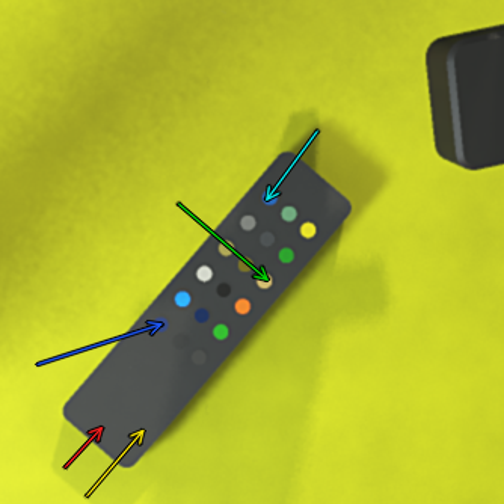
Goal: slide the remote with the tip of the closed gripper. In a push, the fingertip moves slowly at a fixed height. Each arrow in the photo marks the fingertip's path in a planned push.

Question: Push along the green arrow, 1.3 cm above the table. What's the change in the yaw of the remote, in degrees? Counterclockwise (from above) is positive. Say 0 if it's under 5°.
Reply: -25
